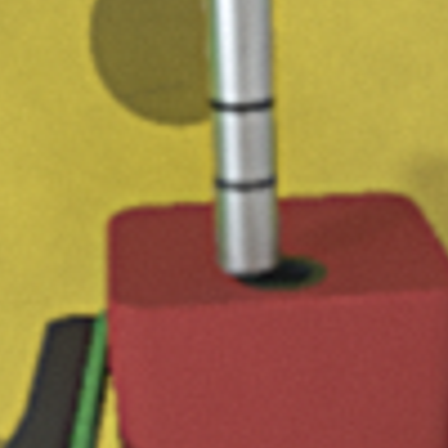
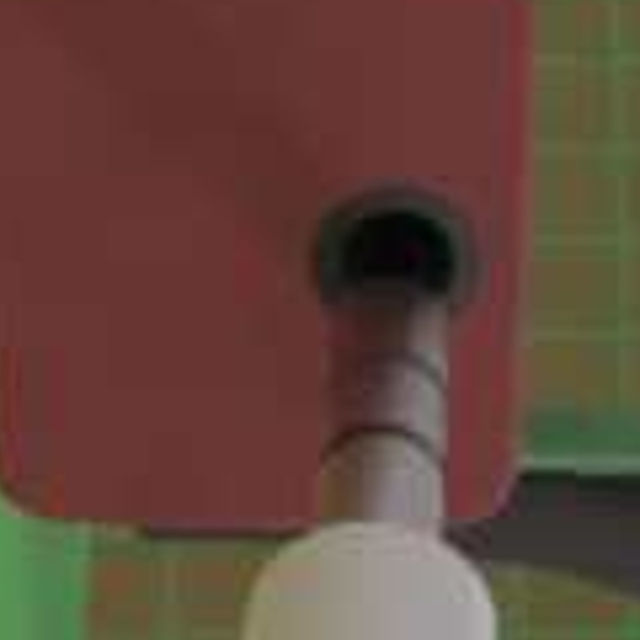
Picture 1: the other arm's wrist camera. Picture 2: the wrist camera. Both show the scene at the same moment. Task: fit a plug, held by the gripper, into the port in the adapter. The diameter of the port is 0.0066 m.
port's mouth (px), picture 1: (280, 272)
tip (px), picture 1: (248, 269)
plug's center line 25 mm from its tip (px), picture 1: (239, 12)
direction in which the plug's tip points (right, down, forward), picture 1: [0.03, 0.89, 0.45]
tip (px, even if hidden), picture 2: (391, 318)
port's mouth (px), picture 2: (396, 262)
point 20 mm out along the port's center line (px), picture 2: (400, 453)
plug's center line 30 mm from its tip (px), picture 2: (370, 626)
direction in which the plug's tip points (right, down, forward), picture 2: [0.04, -0.53, 0.85]
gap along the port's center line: 0.05 cm
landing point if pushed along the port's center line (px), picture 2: (391, 313)
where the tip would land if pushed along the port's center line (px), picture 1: (248, 274)

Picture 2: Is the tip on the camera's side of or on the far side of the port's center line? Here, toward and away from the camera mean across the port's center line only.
far side

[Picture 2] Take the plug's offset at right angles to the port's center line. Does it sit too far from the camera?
Yes.

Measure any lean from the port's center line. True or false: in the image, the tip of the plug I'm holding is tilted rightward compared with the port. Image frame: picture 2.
True

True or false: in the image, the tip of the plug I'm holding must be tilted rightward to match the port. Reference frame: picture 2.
False

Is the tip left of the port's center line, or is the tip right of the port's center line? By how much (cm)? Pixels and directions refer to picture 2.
left, 0.03 cm

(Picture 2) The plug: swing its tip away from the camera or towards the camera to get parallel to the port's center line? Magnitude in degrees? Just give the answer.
0°
